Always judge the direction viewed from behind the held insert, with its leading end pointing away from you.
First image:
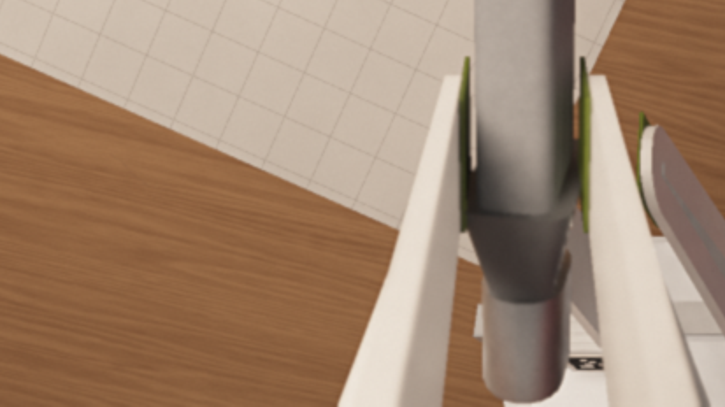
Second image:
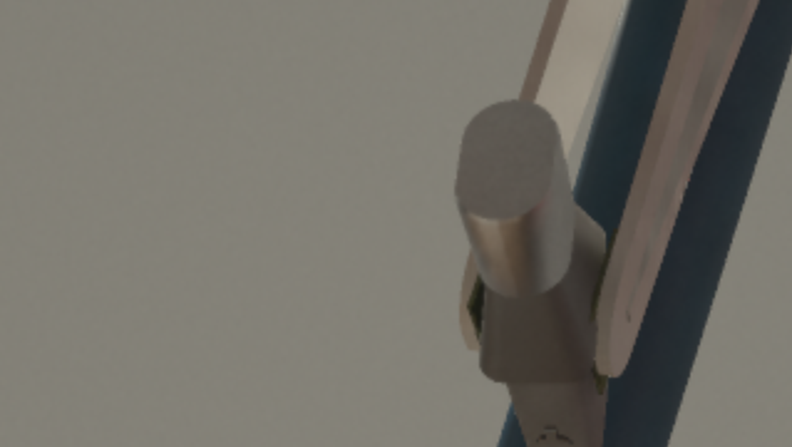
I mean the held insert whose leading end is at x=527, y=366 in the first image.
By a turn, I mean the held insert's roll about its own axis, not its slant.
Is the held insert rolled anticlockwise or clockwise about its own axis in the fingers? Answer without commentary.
Clockwise
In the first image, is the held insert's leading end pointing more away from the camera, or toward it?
Away
